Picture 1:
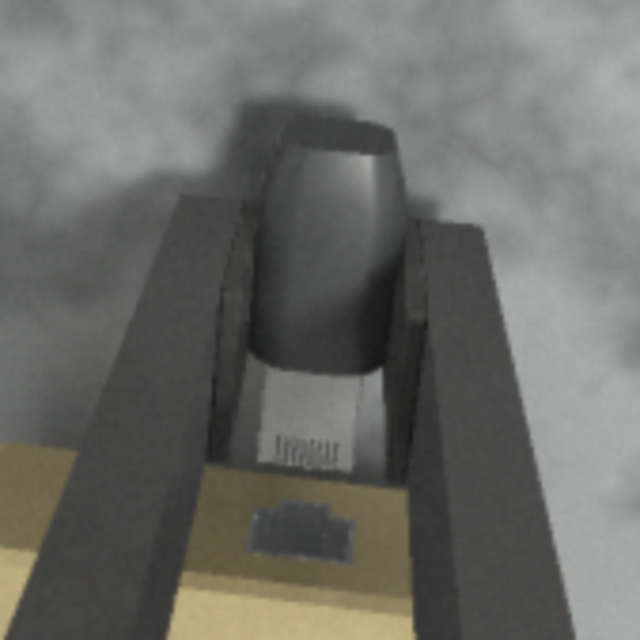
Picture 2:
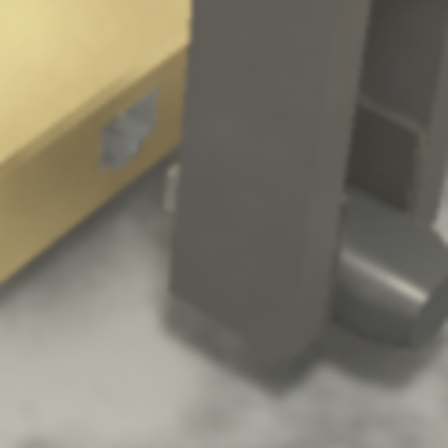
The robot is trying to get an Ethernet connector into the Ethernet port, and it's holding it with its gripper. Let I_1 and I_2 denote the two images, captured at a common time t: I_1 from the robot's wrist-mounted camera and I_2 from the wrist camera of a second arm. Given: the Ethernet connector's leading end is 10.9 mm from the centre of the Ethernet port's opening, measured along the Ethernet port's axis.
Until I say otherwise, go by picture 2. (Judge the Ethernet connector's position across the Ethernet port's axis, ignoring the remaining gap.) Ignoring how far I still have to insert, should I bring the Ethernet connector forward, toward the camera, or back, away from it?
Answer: I should bring it forward.
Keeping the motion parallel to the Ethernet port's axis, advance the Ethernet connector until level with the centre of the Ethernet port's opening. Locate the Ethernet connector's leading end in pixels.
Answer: [130, 137]
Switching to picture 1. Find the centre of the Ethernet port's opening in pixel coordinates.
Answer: [301, 535]
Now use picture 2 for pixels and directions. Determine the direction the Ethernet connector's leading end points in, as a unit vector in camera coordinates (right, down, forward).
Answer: [-0.77, -0.42, 0.48]
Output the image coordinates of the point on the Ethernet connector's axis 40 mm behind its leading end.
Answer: [425, 299]
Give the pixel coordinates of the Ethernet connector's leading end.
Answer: [189, 169]
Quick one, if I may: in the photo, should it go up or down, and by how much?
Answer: Up, 1 mm
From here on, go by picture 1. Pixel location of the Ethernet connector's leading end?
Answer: [306, 451]
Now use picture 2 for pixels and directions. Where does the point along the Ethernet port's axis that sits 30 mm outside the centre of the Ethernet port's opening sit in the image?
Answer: [297, 221]
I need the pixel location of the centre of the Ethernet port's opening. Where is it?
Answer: [128, 129]
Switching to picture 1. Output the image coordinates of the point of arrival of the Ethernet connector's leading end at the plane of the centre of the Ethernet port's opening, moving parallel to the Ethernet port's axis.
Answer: [298, 524]
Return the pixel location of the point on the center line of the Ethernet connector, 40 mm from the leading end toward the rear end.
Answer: [337, 152]
